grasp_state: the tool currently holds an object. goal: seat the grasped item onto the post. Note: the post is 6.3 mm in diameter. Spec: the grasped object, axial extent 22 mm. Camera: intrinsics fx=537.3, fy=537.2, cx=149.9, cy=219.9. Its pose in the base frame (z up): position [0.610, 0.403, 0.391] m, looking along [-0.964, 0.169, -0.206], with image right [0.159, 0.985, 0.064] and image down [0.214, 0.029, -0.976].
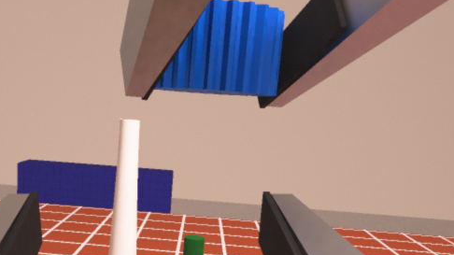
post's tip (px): (194, 237)
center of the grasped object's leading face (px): (210, 92)
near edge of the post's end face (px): (194, 239)
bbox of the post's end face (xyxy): [184, 234, 204, 239]
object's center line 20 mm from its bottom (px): (216, 18)
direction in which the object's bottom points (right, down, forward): [-0.06, 0.98, 0.21]
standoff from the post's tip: 43.3 mm
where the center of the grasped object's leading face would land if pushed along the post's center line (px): (197, 238)
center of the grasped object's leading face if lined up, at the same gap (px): (206, 92)
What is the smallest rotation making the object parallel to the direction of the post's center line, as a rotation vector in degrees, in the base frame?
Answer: [0, 0, 0]
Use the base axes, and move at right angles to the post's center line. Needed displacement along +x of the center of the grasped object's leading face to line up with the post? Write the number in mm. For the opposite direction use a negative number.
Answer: -1.8
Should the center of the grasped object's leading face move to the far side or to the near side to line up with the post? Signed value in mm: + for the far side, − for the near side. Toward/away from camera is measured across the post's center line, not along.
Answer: 1.6
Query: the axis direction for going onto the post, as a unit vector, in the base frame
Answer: [0.00, 0.00, -1.00]
